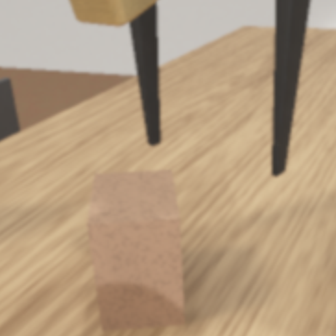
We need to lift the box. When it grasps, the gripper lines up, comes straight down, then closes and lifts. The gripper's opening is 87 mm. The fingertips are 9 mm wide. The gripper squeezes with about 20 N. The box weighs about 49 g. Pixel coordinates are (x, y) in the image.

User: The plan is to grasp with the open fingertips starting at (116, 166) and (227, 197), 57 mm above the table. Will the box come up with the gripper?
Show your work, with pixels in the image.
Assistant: Way in: clear.
The fingers overlap it by 7 mm from their tips.
They meet a corner or a slope.
That's too steep for friction to hold.
Answer: No.
